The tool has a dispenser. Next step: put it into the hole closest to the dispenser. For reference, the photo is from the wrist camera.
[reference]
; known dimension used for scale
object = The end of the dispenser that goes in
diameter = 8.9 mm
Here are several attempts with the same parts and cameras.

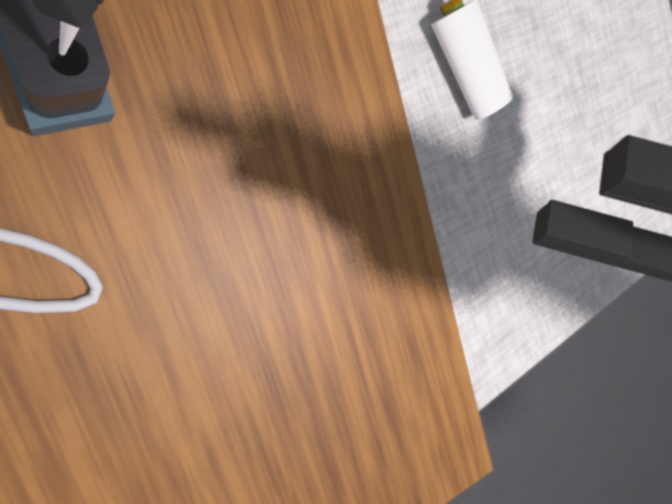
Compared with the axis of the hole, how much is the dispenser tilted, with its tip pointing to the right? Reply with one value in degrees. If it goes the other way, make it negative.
-7
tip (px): (62, 52)
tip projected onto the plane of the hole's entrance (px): (62, 60)

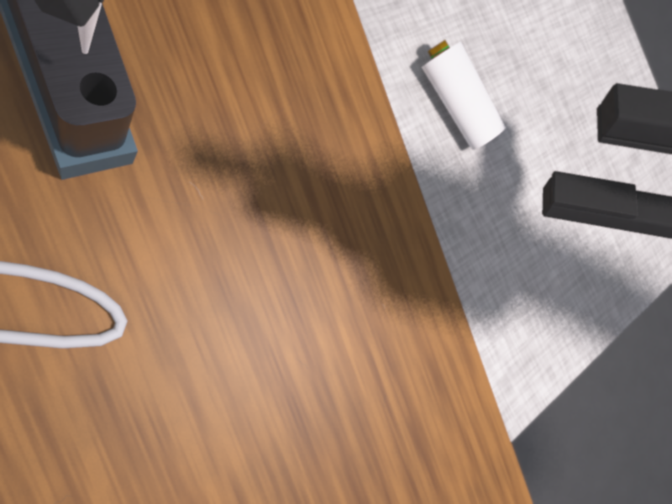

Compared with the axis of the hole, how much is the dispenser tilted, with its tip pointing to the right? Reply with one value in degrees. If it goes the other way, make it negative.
0
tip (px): (85, 51)
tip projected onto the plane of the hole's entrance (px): (83, 80)

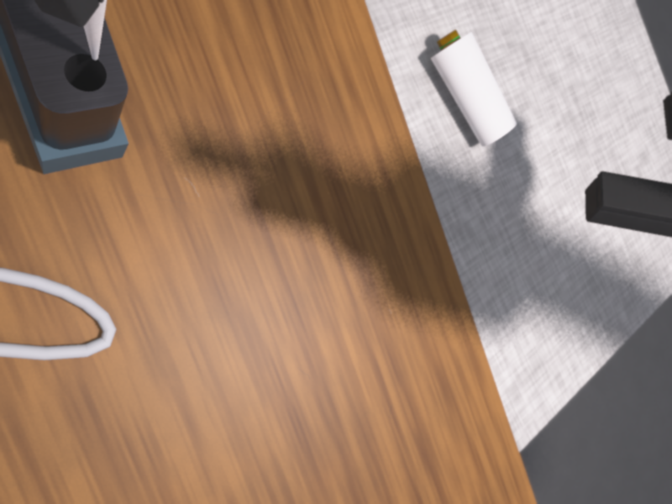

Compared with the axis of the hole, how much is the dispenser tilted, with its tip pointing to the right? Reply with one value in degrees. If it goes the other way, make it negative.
5
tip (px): (95, 57)
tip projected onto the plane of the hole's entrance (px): (94, 60)

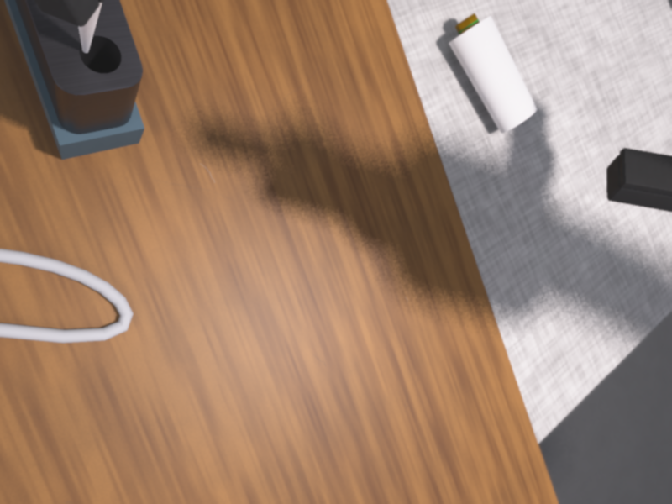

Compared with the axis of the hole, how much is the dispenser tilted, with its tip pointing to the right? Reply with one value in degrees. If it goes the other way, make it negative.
-1
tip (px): (85, 50)
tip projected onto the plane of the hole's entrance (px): (85, 50)

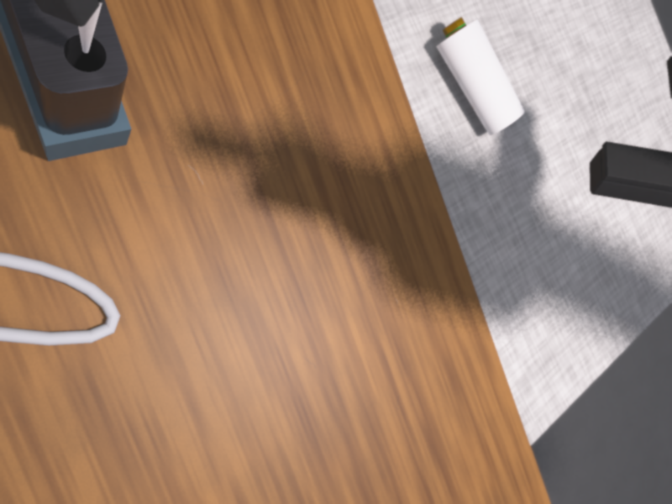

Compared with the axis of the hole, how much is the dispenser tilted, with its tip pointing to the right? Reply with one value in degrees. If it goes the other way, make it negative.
0
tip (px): (85, 50)
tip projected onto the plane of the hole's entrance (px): (85, 53)

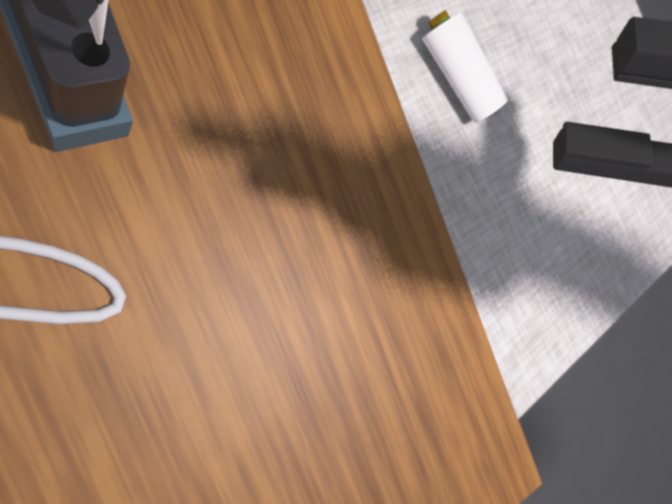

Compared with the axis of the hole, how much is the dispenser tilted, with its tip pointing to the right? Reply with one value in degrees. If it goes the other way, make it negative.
4
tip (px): (99, 41)
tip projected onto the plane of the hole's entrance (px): (97, 63)
